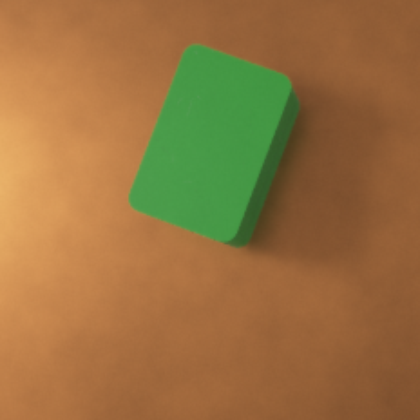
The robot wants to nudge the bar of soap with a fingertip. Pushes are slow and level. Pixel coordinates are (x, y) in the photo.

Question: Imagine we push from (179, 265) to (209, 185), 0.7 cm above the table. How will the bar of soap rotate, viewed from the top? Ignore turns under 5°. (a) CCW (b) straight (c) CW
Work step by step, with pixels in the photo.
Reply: In the photo, it goes mostly up.
The center of mass is at (217, 149). Projected to the push's height, it's at (221, 152).
The push's line passes through the center of mass.
Pushing up, through the center of mass, slides it with almost no turn.
Answer: b
